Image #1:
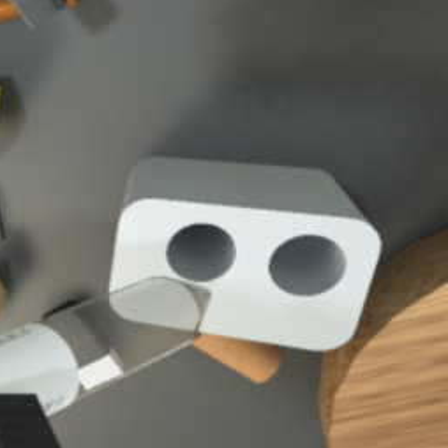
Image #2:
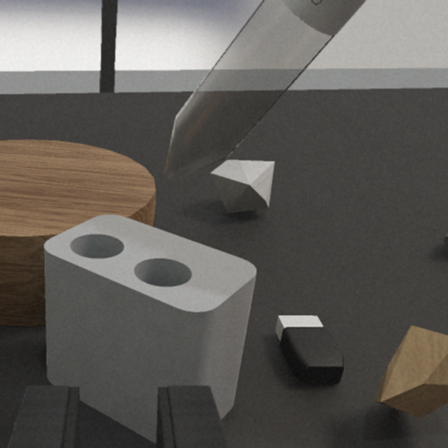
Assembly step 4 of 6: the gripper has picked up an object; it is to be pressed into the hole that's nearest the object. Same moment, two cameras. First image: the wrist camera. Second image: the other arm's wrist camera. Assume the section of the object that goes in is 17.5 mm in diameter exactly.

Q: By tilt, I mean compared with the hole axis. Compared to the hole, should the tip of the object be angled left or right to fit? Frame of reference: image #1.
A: Left.

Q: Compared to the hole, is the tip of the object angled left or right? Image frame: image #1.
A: Right.

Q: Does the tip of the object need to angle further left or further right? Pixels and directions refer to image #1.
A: Further left

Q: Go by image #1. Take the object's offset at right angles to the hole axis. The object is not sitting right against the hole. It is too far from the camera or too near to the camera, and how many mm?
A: Too near to the camera, by 1.0 mm.
